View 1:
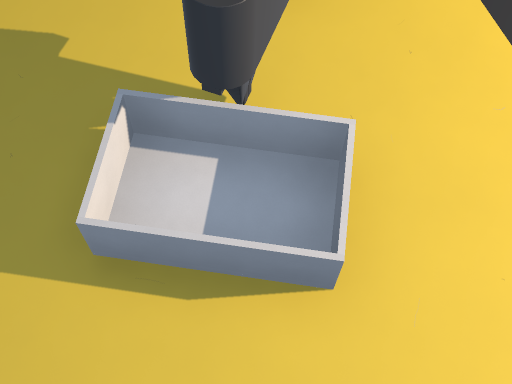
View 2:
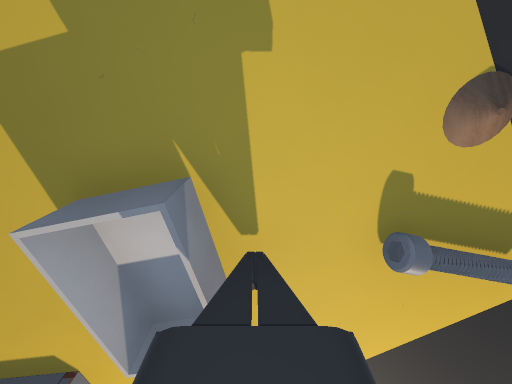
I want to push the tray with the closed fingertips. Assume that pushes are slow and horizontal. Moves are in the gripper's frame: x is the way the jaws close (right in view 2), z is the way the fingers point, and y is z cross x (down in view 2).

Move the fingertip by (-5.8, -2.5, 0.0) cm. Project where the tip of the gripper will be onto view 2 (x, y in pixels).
(181, 229)

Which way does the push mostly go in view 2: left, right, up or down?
left

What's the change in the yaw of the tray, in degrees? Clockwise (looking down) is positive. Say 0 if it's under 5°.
-25
